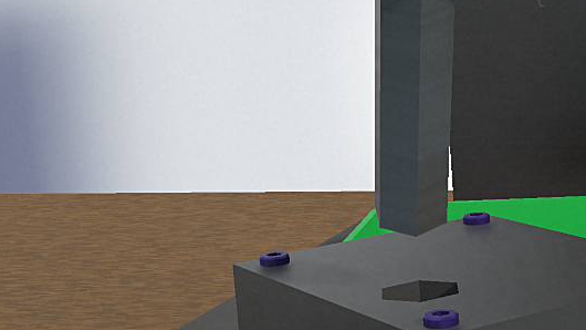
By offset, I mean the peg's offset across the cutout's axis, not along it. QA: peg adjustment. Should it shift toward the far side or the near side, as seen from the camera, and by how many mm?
Far side, 3.3 mm

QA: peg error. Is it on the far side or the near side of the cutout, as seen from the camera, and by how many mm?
Near side, 3.3 mm

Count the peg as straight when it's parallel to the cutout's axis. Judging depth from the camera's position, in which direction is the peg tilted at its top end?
Toward the camera's position

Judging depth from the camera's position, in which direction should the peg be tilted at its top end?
Away from the camera's position

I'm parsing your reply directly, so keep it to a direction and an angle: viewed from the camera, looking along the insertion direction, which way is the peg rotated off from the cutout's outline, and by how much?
counterclockwise 6°

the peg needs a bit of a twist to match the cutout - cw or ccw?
cw

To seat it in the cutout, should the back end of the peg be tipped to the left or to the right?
left

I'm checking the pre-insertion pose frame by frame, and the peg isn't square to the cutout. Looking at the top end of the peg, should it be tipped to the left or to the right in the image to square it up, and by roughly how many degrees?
To the left, about 4°
